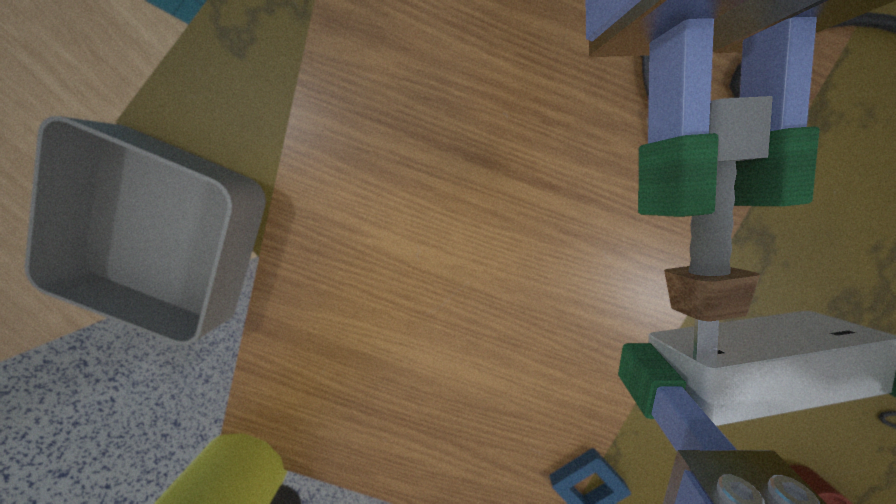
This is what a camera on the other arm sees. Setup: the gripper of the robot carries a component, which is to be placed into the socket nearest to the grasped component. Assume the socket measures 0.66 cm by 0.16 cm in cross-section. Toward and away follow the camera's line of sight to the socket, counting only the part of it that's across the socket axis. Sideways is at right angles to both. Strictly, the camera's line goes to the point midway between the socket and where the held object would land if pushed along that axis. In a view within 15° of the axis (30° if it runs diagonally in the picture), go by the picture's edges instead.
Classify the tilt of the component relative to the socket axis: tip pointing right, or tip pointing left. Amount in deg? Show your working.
Tip at (704, 358)
50 mm back along its center line: (714, 160)
If it were straight, that would be at (720, 159)
The difference has a component of 6.2 px left
At about 5.69 px/mm, that's 6.2 / 5.69 = 1.1 mm
Its tail end leans asin(1.1 / 50) = 1° that way, so its tip points right
Final answer: right, 1°

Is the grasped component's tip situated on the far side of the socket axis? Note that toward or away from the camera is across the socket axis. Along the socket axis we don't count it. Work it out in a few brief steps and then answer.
Tip at (704, 358), socket at (711, 353)
Gap along the axis ≈ 0.2 mm
Pushed straight in, it lands at (704, 359)
Its miss has a component of 7.5 px towards the camera
Scale that way ≈ 1.67 px/mm
Offset = 7.5 / 1.67 = 4.5 mm
Final answer: no

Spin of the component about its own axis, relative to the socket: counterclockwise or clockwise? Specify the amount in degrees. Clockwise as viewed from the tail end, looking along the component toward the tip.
0°
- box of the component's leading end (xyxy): [692, 356, 717, 361]
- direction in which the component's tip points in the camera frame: [0.09, 0.98, 0.16]
